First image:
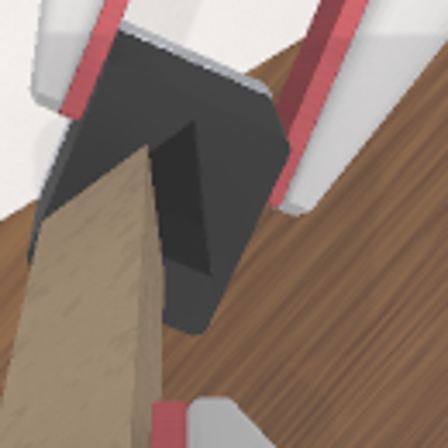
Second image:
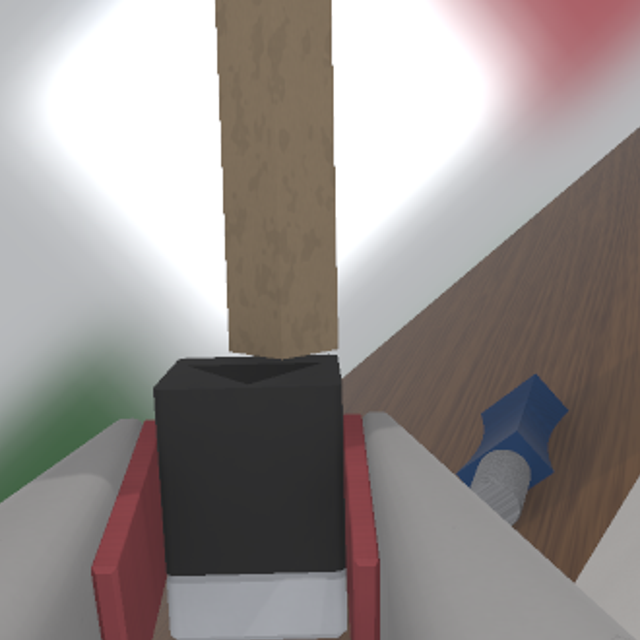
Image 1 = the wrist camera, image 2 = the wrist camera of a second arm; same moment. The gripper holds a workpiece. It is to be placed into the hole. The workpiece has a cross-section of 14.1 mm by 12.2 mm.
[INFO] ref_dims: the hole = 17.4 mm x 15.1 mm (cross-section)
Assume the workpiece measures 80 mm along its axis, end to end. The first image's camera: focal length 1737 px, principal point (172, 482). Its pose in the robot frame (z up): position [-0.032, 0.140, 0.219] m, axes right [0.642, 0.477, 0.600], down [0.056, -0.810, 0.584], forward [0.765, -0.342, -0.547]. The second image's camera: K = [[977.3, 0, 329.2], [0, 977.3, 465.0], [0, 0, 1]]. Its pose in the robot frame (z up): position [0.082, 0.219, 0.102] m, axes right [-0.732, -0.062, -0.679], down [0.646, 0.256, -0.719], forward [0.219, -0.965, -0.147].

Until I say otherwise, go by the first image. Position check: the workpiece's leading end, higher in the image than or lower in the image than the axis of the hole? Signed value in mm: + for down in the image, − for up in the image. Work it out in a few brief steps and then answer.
Tip at (117, 213), hole at (157, 204)
Gap along the axis ≈ 1.7 mm
Pushed straight in, it lands at (117, 209)
Its miss has a component of 4.4 px down in the image
Scale that way ≈ 9.15 px/mm
Offset = 4.4 / 9.15 = 0.5 mm
So: 0.5

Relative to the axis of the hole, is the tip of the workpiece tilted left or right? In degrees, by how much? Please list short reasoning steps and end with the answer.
Tip at (117, 213)
50 mm back along its center line: (98, 404)
If it were straight, that would be at (114, 375)
The difference has a component of 16.3 px left
At about 12.49 px/mm, that's 16.3 / 12.49 = 1.3 mm
Its tail end leans asin(1.3 / 50) = 1° that way, so its tip points right
So: right, 1°

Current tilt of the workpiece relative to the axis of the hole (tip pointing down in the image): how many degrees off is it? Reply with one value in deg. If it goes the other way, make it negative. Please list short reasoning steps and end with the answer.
Tip at (117, 213)
50 mm back along its center line: (98, 404)
If it were straight, that would be at (114, 375)
The difference has a component of 29.2 px down in the image
At about 11.7 px/mm, that's 29.2 / 11.7 = 2.5 mm
Its tail end leans asin(2.5 / 50) = 3° that way, so its tip points up in the image
So: -3

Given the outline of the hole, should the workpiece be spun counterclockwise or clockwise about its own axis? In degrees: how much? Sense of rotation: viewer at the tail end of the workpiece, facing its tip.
clockwise, 1°

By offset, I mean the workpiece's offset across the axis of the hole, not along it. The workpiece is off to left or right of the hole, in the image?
Left

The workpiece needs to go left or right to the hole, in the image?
Right
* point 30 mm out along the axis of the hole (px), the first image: (162, 288)
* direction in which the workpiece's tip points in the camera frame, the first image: [0.00, -0.45, 0.90]
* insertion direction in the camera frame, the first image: [-0.02, -0.40, 0.92]
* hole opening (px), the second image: (253, 370)
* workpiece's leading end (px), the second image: (283, 353)
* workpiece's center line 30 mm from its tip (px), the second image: (275, 100)
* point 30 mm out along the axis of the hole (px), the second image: (241, 113)
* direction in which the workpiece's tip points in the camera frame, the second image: [0.02, 0.98, 0.20]
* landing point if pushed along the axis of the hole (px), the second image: (283, 366)
